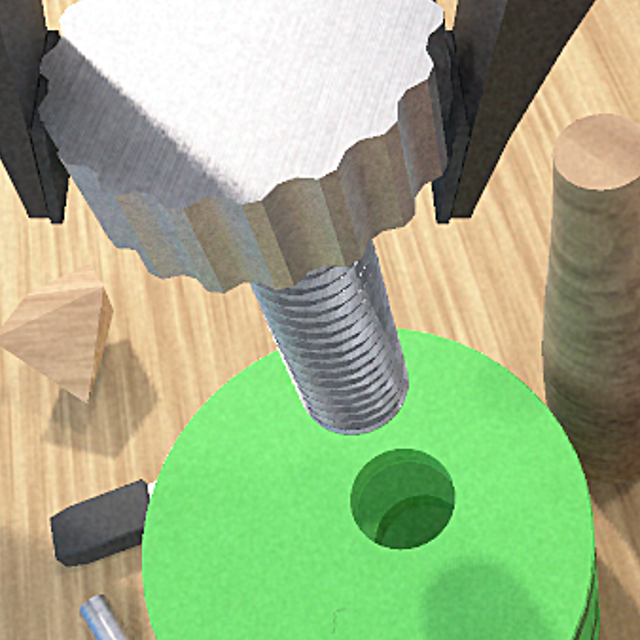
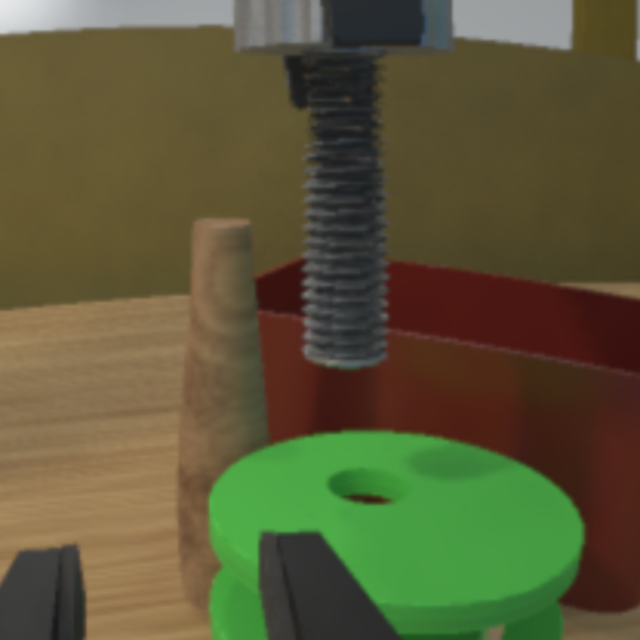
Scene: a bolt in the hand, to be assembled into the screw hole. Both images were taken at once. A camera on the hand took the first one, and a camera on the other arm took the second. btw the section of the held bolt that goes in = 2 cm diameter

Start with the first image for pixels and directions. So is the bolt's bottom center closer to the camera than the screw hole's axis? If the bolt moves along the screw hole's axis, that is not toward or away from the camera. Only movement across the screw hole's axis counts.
no
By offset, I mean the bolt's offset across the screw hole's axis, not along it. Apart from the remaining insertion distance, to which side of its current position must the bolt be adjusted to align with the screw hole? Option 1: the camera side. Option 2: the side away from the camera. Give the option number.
1
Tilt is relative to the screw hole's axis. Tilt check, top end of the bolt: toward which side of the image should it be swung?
Left
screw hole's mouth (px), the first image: [402, 497]
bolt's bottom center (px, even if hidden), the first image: [355, 388]
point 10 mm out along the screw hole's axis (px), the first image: [393, 479]
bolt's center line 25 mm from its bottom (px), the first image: [330, 317]
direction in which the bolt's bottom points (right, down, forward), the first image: [0.24, 0.54, 0.81]
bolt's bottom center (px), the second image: [345, 356]
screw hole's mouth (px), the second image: [368, 485]
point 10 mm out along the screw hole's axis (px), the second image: [371, 449]
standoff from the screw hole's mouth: 34.7 mm
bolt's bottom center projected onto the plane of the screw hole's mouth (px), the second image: [338, 490]
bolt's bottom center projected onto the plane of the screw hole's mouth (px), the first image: [388, 460]
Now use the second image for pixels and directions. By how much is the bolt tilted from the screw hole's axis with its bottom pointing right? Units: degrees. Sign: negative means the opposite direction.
2
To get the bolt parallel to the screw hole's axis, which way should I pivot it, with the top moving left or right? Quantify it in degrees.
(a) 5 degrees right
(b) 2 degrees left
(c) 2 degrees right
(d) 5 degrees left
c
